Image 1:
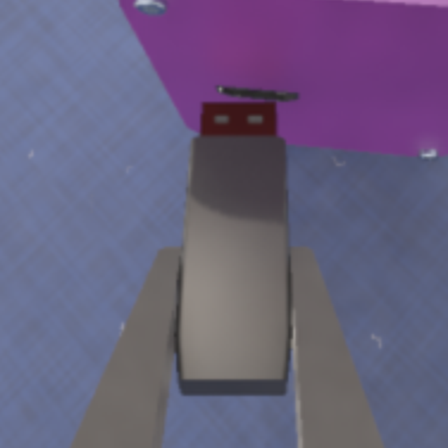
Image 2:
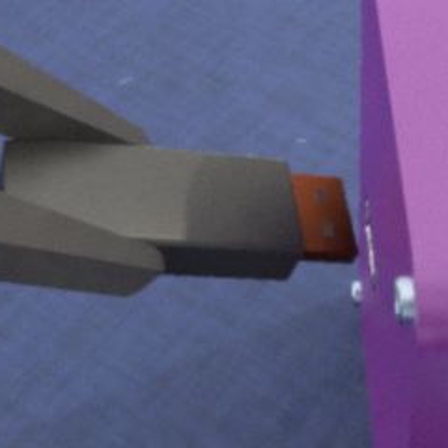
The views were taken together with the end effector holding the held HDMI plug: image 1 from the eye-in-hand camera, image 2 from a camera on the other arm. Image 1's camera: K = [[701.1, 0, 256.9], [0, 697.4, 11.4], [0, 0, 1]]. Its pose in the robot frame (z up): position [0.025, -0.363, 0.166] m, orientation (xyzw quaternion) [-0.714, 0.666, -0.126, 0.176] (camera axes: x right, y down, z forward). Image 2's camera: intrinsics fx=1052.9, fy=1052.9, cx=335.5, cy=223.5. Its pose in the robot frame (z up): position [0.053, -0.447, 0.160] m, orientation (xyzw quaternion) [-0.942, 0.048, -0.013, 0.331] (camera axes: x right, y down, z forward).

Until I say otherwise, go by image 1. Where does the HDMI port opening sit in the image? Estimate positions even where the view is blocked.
[257, 94]
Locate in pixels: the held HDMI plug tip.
[239, 107]
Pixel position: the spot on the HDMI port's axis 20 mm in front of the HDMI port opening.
[245, 199]
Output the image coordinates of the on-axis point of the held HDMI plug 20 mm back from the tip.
[237, 202]
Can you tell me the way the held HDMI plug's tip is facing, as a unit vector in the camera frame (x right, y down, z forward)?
[0.00, -0.71, 0.71]
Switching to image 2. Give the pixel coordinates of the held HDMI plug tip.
[345, 223]
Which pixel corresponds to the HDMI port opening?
[369, 243]
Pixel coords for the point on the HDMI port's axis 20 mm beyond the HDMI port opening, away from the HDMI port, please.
[233, 251]
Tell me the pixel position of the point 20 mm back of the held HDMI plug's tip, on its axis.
[215, 214]
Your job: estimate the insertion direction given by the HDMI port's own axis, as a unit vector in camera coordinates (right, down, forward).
[1.00, -0.06, 0.04]
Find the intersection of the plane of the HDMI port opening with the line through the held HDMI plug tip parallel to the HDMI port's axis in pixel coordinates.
[368, 222]
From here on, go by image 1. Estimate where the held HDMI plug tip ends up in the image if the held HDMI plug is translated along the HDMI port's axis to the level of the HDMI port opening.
[241, 91]
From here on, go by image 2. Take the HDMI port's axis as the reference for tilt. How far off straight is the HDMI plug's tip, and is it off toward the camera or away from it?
20.5°, away from the camera
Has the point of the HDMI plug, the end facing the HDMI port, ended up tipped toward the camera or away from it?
Away from it
